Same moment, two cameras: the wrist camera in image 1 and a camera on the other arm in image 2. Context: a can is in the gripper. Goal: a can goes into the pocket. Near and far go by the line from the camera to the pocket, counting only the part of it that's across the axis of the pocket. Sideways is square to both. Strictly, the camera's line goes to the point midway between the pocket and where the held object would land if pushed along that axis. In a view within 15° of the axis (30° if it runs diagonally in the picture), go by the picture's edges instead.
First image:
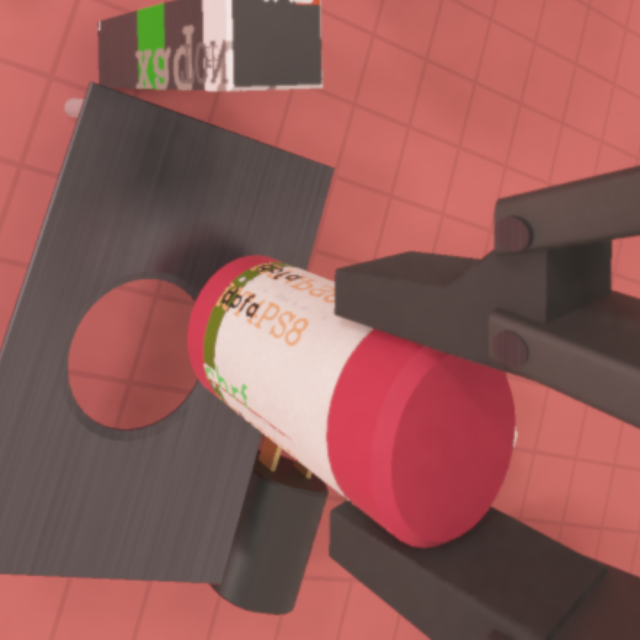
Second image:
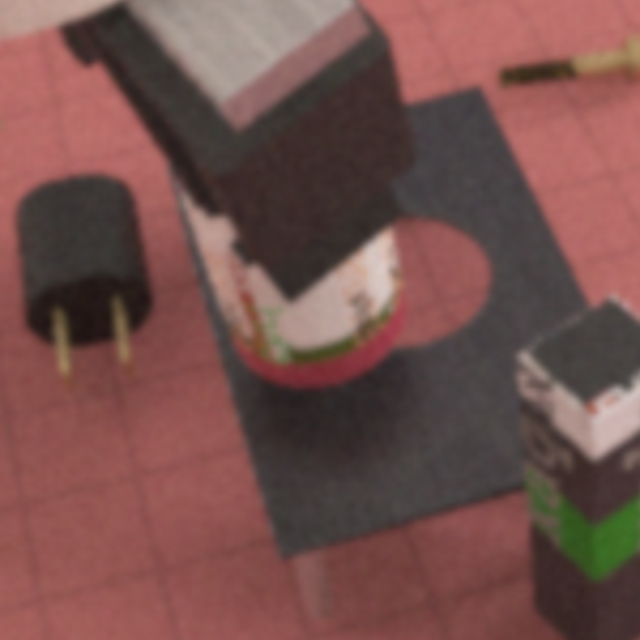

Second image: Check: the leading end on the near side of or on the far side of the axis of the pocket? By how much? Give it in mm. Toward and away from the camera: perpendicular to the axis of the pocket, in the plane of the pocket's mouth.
Near side, 16.3 mm
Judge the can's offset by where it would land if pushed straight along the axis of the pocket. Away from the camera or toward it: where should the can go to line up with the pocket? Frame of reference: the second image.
Away from it
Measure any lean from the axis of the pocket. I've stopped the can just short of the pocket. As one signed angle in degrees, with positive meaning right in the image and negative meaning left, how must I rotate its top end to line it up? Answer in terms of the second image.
4°
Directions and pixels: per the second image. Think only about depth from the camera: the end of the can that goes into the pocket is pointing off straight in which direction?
Away from the camera
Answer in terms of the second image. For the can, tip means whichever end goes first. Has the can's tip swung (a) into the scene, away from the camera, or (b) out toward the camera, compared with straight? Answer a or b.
a
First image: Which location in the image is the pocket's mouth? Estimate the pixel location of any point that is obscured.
(142, 355)
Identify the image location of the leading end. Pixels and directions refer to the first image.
(244, 324)
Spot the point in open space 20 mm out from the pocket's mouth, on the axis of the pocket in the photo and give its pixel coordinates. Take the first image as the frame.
(177, 392)
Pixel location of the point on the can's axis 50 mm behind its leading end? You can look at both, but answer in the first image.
(414, 419)
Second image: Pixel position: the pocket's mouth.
(401, 275)
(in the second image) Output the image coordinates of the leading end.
(321, 321)
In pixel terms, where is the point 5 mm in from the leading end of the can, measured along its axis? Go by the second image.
(315, 304)
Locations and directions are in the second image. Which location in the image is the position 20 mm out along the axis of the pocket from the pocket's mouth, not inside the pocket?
(392, 203)
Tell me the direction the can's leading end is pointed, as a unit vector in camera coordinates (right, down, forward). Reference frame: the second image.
[0.07, 0.71, 0.70]
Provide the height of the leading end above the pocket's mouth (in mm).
8.3 mm
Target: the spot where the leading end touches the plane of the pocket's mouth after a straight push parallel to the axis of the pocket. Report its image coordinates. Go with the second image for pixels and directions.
(326, 350)
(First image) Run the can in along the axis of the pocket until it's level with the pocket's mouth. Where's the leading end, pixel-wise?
(227, 312)
